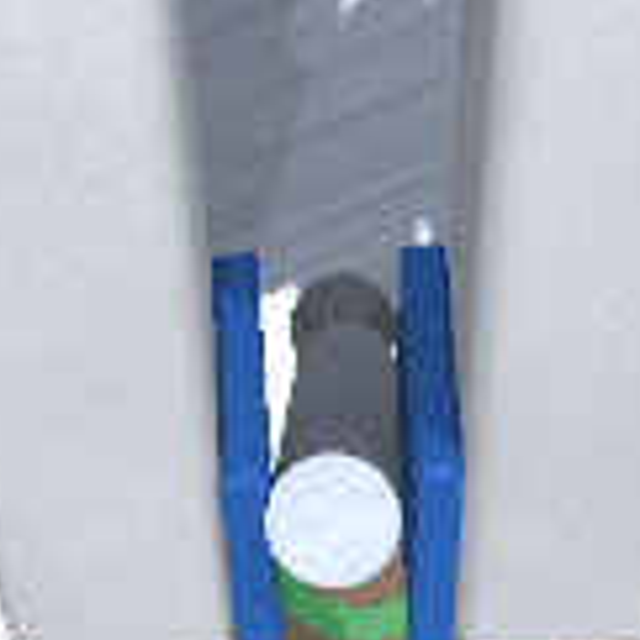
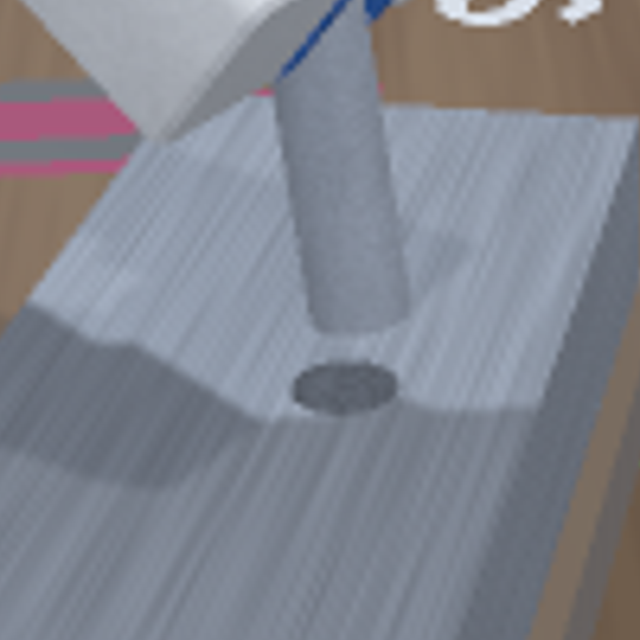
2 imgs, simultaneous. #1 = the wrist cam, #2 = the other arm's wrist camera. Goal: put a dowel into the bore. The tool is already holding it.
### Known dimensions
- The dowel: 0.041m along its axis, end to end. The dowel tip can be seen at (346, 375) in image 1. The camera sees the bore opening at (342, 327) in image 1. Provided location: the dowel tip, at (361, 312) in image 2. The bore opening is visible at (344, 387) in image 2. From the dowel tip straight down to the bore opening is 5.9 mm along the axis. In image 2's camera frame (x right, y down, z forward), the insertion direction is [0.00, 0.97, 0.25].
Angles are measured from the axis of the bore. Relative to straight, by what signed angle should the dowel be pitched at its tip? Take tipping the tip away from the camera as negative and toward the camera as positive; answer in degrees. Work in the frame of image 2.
-1.8°

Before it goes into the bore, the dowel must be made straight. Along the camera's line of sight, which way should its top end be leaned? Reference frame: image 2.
Toward the camera

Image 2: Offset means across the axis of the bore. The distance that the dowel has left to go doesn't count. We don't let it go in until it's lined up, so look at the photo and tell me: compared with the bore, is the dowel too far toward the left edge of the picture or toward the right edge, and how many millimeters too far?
Toward the right edge, 1.2 mm

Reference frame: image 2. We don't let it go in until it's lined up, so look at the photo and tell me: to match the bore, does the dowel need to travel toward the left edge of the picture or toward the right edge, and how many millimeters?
Toward the left edge, 1.2 mm

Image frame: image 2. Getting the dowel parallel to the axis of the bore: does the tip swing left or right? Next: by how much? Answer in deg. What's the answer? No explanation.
7.2° left

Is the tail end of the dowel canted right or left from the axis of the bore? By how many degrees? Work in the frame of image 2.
7.2° left

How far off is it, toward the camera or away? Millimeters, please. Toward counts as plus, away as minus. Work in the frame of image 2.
+0.8 mm

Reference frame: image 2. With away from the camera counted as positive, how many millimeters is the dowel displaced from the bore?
-0.8 mm
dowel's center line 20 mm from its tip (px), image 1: (340, 436)
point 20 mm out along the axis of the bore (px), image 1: (353, 420)
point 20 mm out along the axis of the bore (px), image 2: (337, 113)
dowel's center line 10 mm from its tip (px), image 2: (338, 175)
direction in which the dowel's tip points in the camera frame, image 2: [0.13, 0.96, 0.23]
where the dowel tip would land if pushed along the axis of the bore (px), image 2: (363, 392)
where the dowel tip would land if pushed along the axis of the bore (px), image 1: (343, 349)
